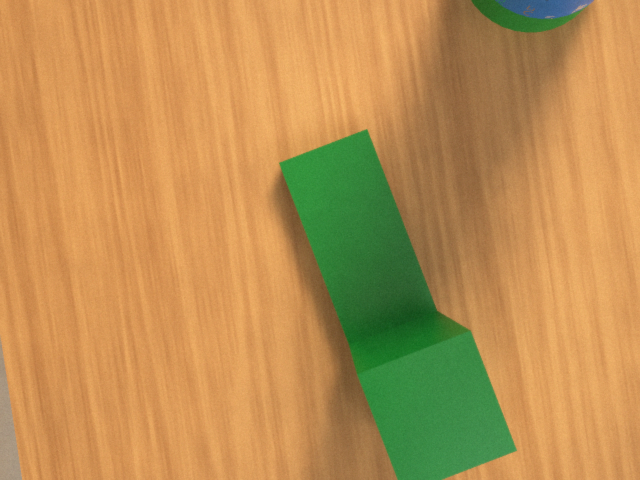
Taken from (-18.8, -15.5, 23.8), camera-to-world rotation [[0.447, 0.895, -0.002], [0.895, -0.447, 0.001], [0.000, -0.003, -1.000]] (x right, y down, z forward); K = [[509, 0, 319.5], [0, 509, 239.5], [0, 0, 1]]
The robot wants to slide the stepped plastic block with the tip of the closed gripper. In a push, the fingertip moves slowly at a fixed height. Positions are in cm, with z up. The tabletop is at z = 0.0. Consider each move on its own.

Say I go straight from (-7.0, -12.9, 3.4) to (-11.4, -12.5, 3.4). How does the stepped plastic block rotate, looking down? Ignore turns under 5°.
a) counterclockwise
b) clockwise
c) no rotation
a

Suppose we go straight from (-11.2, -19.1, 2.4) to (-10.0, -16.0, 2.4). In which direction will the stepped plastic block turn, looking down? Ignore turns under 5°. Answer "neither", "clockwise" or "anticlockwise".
anticlockwise

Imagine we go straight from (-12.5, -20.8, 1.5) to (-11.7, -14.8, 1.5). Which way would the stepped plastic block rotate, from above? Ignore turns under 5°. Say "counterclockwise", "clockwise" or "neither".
counterclockwise

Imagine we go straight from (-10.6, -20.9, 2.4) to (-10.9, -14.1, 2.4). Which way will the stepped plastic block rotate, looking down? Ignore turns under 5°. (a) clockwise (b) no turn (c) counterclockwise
c

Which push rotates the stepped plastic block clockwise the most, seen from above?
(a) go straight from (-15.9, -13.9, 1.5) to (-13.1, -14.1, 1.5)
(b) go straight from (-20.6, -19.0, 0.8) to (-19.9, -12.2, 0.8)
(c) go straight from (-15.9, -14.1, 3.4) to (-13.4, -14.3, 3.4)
(b)
